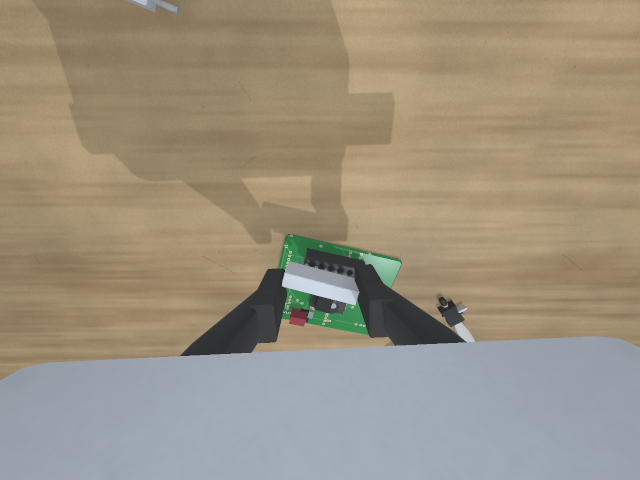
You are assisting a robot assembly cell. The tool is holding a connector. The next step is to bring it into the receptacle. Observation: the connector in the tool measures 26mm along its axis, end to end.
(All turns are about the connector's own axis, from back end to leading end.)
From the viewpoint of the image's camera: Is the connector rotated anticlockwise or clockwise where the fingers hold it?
Clockwise

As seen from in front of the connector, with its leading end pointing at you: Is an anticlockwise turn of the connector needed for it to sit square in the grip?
No

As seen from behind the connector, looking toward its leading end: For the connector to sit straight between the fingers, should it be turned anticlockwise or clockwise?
Anticlockwise
